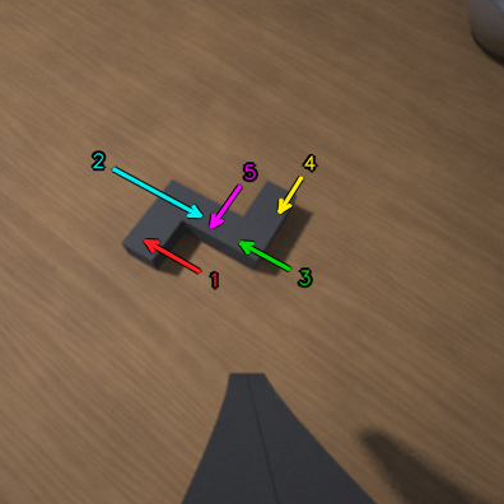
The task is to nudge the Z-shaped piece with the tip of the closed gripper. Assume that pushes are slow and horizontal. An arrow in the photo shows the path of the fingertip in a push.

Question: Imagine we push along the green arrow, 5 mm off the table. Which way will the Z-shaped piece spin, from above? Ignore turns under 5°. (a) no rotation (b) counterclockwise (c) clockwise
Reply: a

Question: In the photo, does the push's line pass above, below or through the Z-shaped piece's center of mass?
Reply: Through it

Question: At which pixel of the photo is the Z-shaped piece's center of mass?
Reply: [212, 224]

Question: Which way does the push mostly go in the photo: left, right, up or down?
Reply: left

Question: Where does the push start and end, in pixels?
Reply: From [288, 268] to [241, 243]
